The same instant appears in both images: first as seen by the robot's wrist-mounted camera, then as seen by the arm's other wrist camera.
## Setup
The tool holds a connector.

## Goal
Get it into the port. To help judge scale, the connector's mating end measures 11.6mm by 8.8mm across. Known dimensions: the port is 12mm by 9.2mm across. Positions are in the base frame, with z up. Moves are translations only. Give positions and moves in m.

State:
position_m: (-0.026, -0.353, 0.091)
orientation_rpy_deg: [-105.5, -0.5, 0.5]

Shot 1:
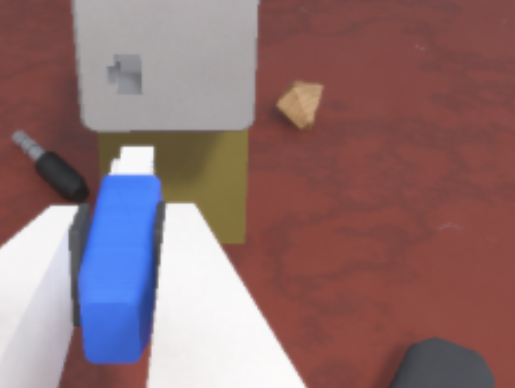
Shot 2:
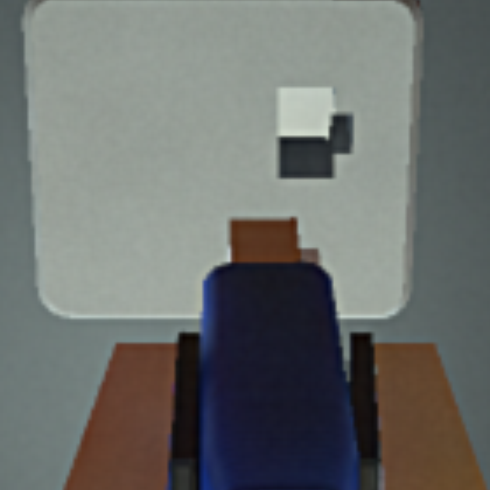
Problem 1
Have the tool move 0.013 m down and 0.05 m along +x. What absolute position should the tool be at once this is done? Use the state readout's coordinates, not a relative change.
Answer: (0.024, -0.353, 0.078)
